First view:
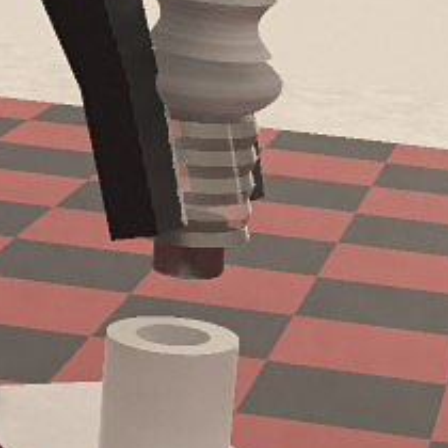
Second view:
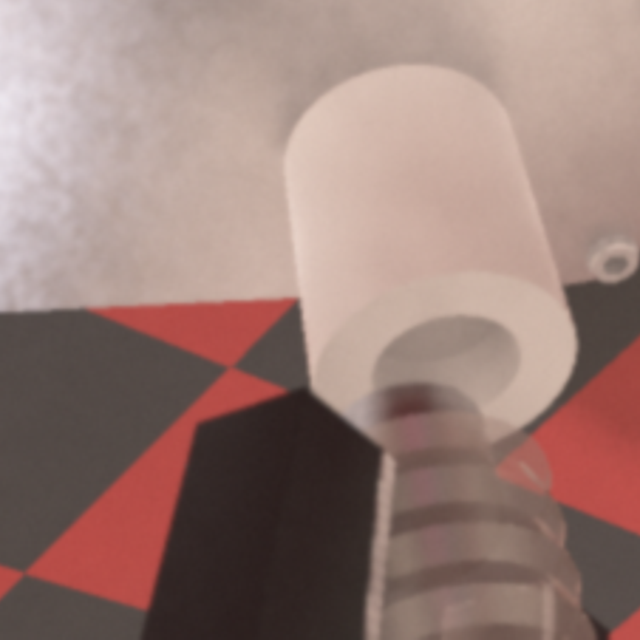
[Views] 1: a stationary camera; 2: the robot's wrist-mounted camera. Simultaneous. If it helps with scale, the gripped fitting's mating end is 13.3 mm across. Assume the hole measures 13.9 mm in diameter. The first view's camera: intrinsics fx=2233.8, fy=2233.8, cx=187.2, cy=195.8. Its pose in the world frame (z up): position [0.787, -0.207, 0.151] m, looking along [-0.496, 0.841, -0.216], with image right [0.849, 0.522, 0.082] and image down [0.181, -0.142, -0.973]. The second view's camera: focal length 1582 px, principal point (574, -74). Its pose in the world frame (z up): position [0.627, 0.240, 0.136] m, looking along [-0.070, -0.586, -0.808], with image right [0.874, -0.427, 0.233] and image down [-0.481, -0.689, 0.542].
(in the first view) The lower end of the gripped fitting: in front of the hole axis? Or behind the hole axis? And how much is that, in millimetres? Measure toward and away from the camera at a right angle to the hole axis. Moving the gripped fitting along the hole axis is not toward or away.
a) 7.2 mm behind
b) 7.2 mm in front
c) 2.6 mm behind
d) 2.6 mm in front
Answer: a
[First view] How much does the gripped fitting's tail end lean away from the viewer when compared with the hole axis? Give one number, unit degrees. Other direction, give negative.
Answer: 0
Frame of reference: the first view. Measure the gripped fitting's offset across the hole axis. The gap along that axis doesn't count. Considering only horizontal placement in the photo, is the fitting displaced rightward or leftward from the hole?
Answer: It's displaced rightward.
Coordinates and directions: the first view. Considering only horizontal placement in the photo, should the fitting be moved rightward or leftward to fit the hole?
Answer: It should be moved leftward.
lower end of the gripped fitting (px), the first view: (187, 270)
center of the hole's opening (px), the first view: (173, 335)
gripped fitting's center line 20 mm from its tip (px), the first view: (196, 165)
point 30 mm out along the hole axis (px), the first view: (186, 175)
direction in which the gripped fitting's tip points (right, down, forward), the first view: [-0.08, 0.97, 0.22]
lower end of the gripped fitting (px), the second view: (404, 433)
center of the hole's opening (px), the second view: (446, 369)
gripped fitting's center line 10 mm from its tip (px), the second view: (423, 534)
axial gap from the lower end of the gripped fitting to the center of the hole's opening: 10.5 mm
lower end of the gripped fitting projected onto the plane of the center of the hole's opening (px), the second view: (387, 339)
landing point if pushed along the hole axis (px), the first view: (182, 325)
